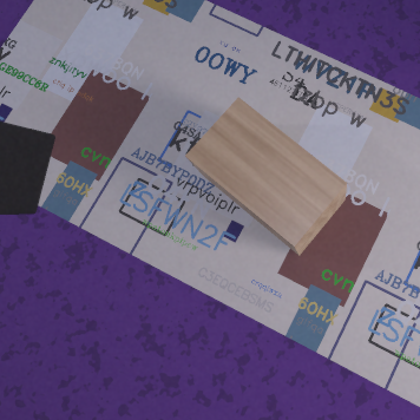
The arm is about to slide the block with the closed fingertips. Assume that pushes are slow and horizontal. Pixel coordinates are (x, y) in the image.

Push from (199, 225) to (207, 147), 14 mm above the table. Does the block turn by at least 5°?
Yes
